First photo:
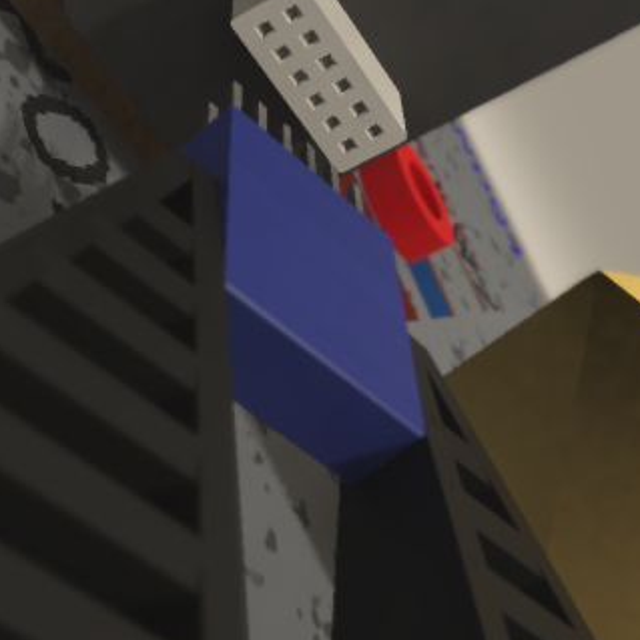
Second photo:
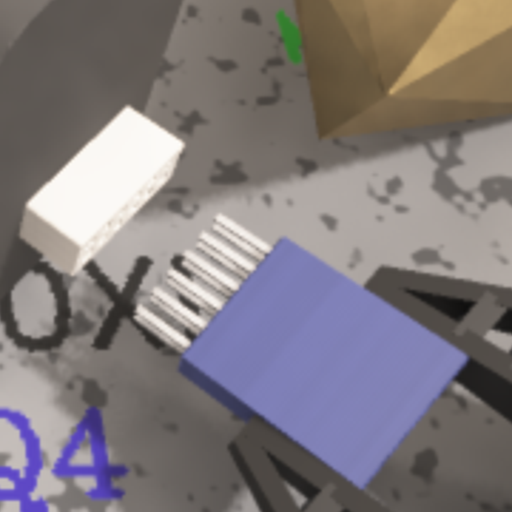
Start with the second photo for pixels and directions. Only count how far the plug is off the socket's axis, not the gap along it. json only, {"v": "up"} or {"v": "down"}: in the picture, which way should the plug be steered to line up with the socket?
{"v": "up"}
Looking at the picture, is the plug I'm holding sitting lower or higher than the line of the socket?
lower
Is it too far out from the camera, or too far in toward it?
Too far out from the camera, 4 mm.
